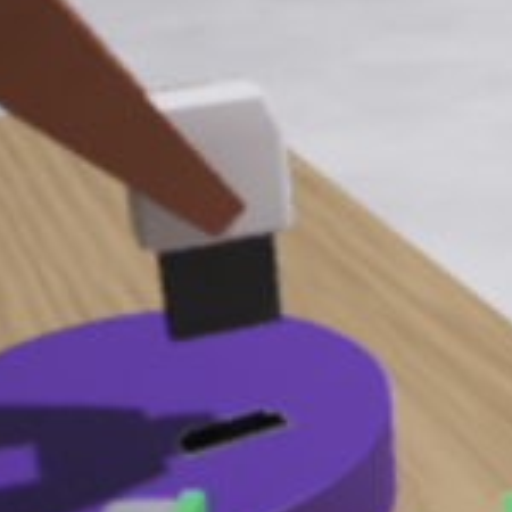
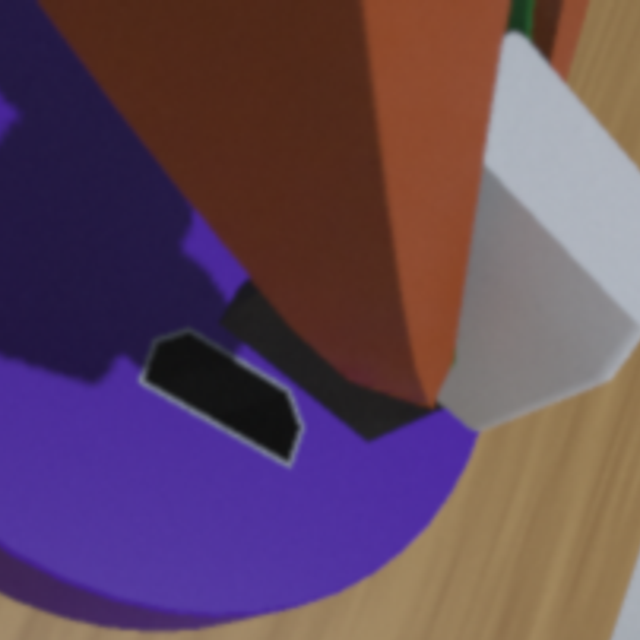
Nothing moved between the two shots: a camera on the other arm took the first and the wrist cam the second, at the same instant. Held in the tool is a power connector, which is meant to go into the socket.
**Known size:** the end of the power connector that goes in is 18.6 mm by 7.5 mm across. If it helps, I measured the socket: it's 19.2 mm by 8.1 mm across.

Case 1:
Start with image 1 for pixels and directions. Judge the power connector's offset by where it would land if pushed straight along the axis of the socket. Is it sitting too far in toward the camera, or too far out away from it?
Too far in toward the camera

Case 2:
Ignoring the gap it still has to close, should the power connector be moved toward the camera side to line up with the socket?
No

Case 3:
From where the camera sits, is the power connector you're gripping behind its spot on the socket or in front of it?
In front

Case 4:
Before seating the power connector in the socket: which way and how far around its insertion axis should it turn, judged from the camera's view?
counterclockwise 8°

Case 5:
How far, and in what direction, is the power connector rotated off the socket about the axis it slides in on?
8 degrees clockwise
